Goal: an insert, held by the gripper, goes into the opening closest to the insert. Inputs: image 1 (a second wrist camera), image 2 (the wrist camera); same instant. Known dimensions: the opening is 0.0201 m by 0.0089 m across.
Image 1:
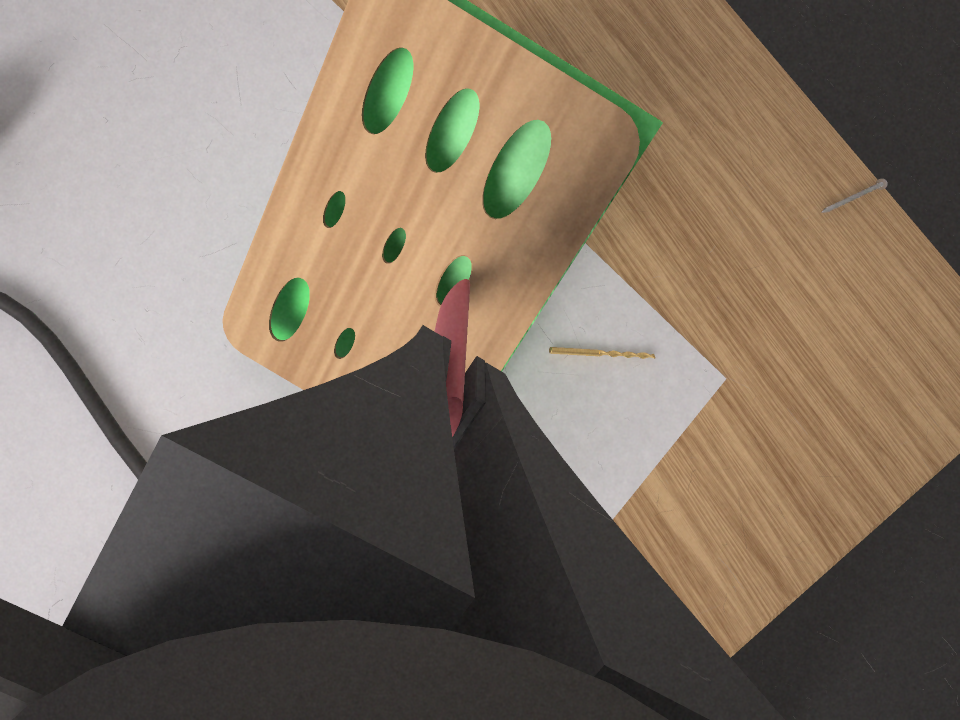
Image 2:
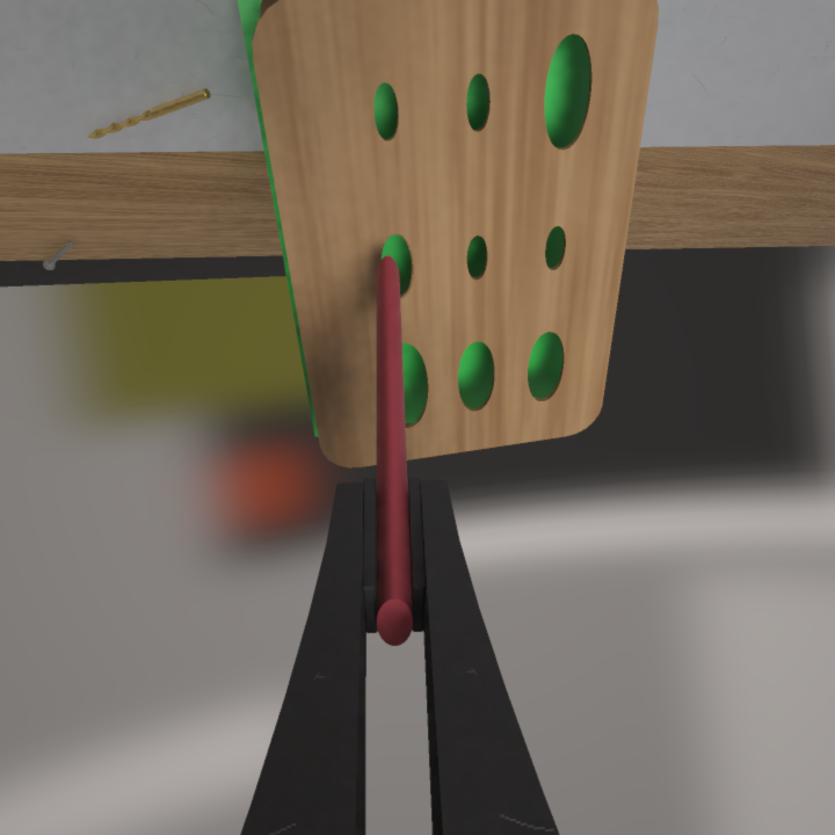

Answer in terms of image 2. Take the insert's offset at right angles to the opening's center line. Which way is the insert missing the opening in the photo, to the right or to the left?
It's missing it to the left.
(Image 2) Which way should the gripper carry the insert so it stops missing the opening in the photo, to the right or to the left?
It should carry it to the right.
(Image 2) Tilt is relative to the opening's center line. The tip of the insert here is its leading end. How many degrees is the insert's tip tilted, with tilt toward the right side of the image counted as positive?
9.3°
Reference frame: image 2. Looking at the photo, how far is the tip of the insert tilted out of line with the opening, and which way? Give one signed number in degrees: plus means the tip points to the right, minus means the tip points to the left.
9.3°
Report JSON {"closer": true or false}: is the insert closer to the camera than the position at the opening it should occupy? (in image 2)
{"closer": true}
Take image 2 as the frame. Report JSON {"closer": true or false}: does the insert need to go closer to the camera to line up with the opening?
{"closer": false}
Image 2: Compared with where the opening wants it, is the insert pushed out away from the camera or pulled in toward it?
Pulled in
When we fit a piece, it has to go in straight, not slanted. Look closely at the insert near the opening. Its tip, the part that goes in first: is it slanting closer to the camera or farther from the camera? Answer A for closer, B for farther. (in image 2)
A
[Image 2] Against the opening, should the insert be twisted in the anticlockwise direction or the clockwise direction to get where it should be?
anticlockwise
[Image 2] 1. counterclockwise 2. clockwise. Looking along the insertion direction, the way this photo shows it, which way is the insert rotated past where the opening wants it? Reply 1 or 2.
2
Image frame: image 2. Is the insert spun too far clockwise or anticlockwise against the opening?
clockwise
